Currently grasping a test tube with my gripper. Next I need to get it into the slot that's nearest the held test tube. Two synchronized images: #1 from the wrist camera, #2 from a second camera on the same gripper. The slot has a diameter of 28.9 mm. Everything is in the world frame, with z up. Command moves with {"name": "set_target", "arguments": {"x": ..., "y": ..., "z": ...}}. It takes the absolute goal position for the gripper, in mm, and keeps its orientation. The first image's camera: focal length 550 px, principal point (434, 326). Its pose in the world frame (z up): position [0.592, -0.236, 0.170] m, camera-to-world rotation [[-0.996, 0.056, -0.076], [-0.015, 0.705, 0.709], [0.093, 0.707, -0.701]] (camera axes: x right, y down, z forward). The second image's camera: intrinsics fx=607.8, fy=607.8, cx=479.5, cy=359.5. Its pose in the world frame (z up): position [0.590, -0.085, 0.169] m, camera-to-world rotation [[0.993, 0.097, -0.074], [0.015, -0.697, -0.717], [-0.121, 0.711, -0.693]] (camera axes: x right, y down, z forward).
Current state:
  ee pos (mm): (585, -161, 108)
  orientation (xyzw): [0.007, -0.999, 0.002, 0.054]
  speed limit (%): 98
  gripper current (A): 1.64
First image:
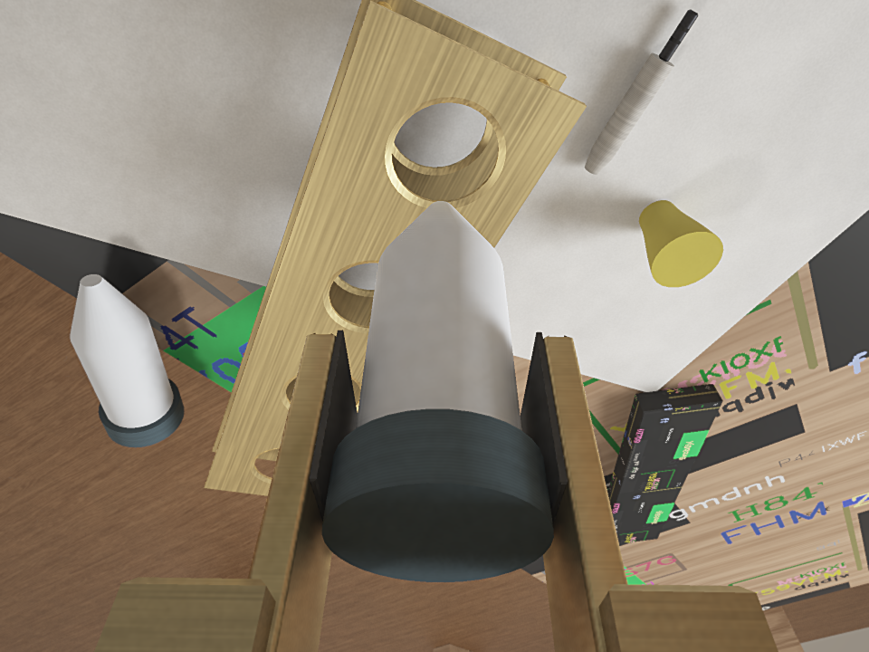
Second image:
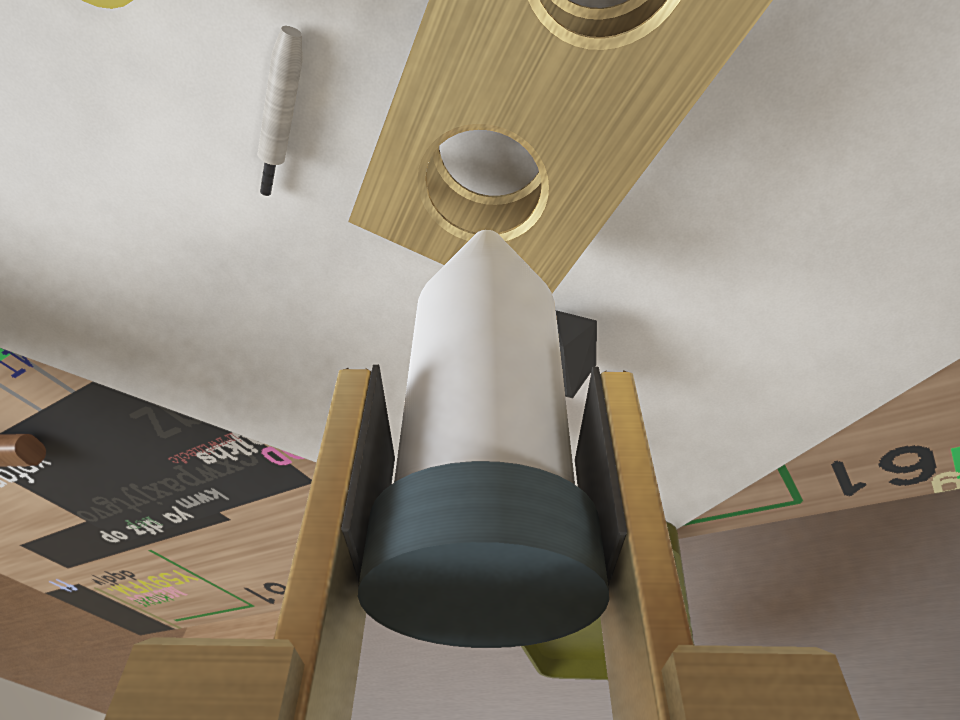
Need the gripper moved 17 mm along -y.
{"name": "set_target", "arguments": {"x": 585, "y": -178, "z": 108}}
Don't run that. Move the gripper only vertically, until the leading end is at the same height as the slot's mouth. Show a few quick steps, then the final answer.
Now at (585, -161, 108)
Move by (0, 0, -24)
x: 585 + 0 = 585
y: -161 + 0 = -161
z: 108 - 24 = 84
Answer: {"name": "set_target", "arguments": {"x": 585, "y": -161, "z": 84}}
